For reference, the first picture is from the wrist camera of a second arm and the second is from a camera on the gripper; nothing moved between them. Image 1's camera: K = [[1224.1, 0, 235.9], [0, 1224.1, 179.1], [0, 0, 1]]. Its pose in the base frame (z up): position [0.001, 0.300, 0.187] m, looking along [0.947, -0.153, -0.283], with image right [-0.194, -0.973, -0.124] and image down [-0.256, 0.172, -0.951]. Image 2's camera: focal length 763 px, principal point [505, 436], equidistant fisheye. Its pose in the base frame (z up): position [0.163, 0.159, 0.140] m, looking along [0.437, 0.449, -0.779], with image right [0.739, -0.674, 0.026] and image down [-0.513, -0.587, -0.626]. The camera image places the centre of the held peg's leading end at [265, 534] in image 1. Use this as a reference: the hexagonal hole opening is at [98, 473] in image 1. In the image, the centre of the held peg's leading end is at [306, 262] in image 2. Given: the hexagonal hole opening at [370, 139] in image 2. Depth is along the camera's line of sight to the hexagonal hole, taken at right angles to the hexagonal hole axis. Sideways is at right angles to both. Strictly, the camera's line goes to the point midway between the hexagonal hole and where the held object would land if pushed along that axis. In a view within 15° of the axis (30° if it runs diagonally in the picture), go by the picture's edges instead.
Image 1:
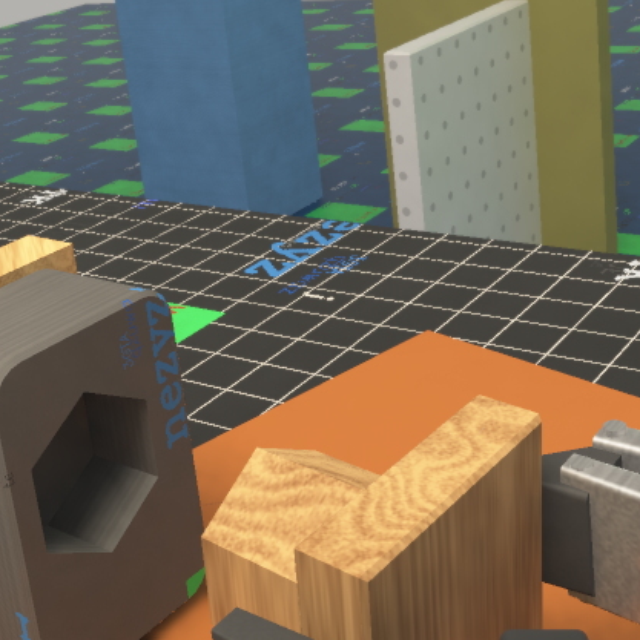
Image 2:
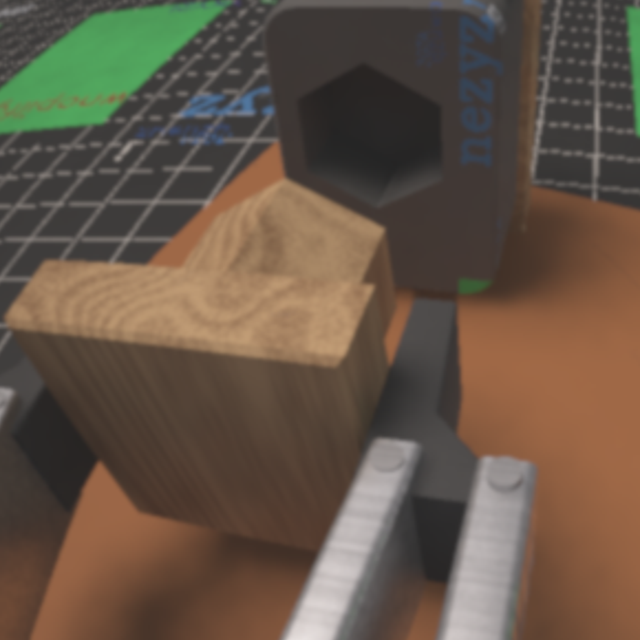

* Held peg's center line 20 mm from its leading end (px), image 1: [345, 571]
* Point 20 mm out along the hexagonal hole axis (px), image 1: [162, 496]
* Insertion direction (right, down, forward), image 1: [-0.76, -0.09, 0.64]
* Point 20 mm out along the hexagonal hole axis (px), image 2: [343, 182]
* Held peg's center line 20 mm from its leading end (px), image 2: [267, 336]
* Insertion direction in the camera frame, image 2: [0.15, -0.77, 0.62]
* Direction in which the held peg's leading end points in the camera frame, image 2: [0.18, -0.80, 0.57]
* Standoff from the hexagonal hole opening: 47.4 mm
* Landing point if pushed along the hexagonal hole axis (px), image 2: [374, 142]
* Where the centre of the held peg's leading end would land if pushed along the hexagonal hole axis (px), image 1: [102, 475]

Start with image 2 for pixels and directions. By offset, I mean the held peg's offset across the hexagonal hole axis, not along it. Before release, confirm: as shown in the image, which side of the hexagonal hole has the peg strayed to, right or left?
Right

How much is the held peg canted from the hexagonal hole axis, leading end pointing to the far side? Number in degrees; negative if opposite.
-4

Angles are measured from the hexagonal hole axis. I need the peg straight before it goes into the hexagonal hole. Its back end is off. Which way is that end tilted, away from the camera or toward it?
Away from the camera.

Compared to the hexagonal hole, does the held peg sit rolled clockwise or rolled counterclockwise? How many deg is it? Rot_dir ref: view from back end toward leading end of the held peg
1 deg counterclockwise
